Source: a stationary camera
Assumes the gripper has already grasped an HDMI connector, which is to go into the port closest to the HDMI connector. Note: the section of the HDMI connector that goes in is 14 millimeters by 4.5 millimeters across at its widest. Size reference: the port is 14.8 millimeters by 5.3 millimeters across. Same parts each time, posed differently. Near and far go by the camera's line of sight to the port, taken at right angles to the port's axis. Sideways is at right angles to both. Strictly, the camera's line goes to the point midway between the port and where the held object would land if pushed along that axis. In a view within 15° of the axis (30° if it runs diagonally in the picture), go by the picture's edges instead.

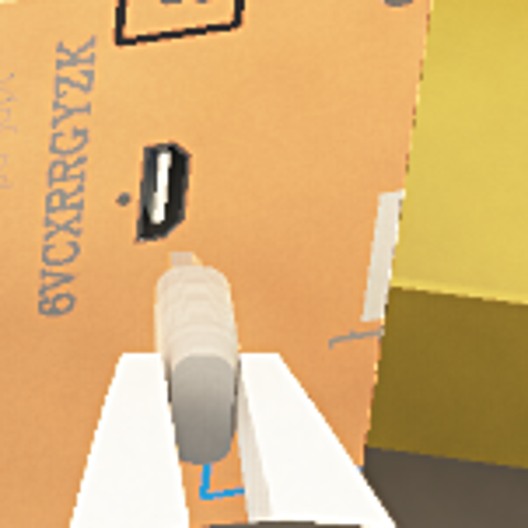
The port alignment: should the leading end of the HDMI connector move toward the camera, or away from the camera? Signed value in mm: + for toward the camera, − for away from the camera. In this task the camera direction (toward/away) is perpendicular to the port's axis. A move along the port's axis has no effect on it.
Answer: +8.1

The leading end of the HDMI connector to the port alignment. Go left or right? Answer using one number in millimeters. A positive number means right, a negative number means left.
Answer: +4.0

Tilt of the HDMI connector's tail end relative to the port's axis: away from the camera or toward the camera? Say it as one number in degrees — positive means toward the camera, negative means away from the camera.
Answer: +20.9
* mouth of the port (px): (163, 191)
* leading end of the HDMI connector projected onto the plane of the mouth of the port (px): (157, 245)
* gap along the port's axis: 11.6 mm

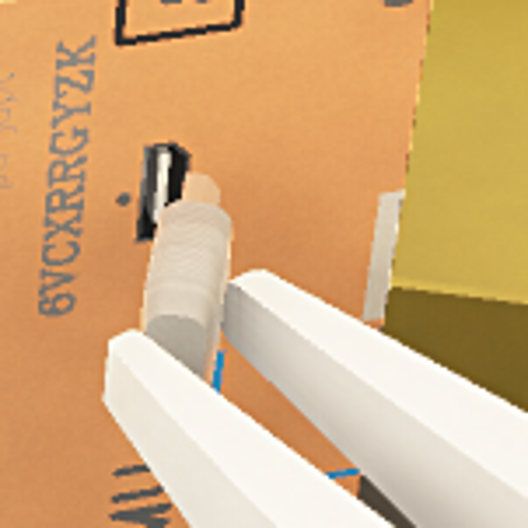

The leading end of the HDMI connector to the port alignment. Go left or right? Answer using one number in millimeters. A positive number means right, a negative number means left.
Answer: -2.5

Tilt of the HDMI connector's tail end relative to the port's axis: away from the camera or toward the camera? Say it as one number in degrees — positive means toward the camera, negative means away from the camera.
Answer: +14.8
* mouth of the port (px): (163, 191)
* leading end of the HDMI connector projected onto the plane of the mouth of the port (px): (184, 188)
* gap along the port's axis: 6.3 mm
